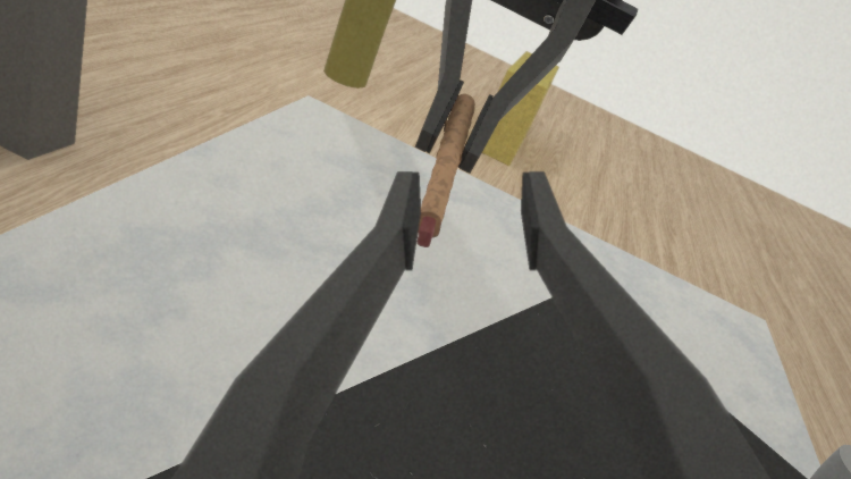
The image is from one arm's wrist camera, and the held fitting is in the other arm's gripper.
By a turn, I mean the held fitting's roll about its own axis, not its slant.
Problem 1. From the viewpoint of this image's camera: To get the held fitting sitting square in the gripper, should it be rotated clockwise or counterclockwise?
clockwise
